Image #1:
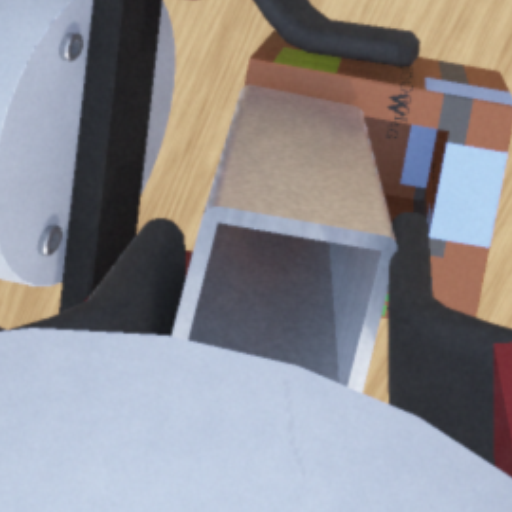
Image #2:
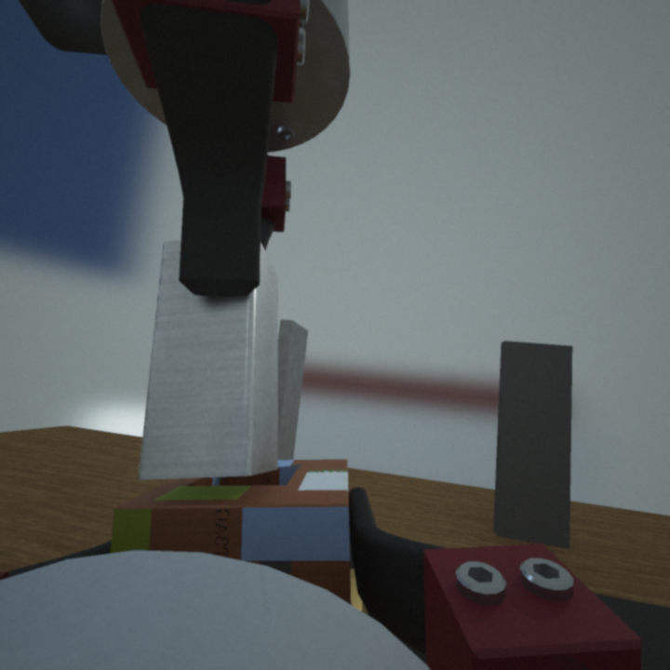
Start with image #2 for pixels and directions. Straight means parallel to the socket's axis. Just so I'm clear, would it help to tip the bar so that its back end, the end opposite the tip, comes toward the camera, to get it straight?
Yes
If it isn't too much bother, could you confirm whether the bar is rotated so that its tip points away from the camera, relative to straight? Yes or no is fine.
No
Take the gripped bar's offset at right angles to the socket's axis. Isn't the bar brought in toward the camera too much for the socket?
Yes
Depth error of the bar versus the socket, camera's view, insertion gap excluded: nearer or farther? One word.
nearer
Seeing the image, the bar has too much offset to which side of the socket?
The left
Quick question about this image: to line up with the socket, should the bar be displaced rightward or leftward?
It should be displaced rightward.
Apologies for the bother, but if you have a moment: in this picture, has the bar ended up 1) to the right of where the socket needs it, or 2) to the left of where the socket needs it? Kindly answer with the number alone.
2
